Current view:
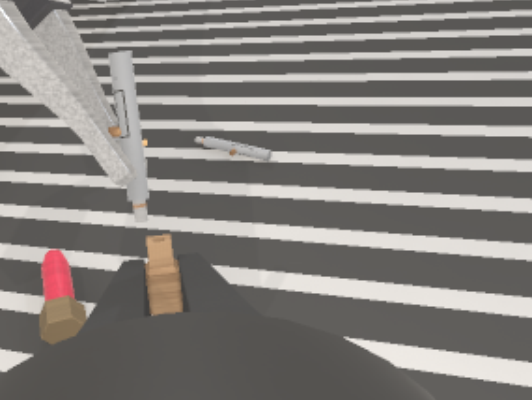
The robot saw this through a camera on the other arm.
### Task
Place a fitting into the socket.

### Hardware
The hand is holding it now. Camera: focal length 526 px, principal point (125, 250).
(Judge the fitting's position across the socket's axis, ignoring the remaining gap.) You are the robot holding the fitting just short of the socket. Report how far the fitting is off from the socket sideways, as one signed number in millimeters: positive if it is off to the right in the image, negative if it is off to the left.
-4.4 mm
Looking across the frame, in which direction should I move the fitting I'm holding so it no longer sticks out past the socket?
To the right.
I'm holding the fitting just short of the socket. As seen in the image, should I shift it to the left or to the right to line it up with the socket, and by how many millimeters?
To the right, 4.4 mm
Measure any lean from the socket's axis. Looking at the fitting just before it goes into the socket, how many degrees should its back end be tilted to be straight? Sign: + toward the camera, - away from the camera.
+6°
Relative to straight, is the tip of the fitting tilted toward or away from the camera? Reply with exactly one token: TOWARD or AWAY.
TOWARD
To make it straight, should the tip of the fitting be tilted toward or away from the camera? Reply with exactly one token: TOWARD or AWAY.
AWAY
